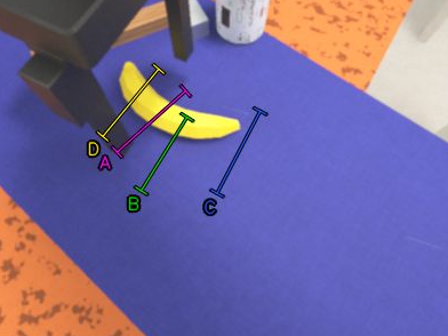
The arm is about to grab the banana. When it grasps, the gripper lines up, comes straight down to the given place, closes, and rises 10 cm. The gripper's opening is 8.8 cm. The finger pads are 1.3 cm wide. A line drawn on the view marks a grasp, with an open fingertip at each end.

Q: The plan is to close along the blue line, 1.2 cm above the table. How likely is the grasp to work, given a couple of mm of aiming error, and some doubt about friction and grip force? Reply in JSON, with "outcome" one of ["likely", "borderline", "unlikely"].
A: {"outcome": "unlikely"}
